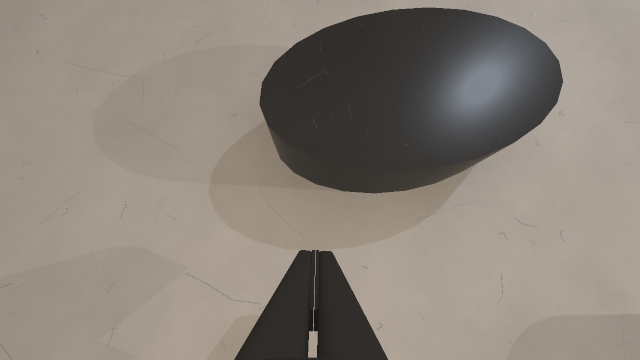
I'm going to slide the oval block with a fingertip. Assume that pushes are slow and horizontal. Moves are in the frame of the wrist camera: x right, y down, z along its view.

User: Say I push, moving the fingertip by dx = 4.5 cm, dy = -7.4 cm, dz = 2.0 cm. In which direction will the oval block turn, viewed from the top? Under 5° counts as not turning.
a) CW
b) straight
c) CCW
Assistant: b

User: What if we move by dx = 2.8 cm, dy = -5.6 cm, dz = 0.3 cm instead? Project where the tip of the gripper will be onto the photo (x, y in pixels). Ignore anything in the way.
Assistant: (384, 119)

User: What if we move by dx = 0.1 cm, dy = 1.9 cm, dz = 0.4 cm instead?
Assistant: (318, 305)
